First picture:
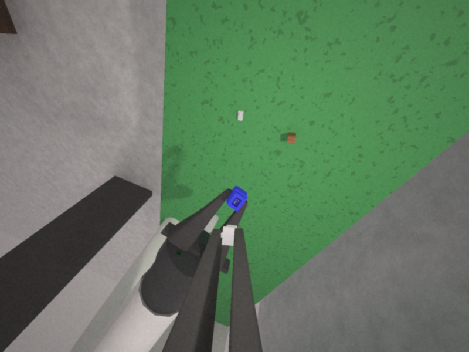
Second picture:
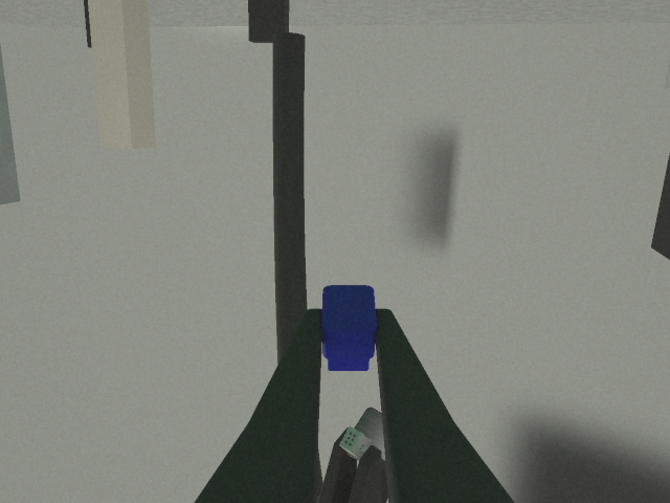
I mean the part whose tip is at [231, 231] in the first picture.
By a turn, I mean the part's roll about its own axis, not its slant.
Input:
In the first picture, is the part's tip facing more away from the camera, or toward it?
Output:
Away
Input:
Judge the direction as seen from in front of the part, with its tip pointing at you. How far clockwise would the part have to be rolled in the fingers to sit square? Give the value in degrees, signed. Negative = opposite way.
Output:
6
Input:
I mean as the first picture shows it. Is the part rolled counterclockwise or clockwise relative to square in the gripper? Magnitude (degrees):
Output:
6° clockwise
